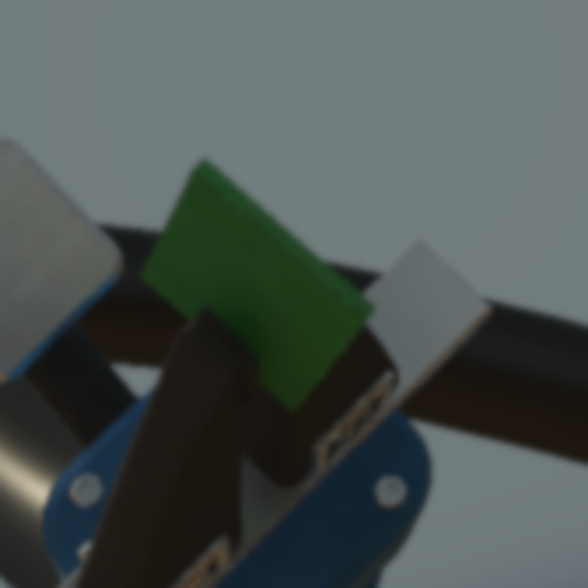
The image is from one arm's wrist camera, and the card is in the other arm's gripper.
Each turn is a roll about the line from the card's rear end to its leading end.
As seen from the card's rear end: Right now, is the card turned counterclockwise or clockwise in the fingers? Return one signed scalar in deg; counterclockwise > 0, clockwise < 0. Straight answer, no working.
-5

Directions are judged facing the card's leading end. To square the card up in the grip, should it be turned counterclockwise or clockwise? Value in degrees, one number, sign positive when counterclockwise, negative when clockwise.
-5

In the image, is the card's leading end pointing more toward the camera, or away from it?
Toward
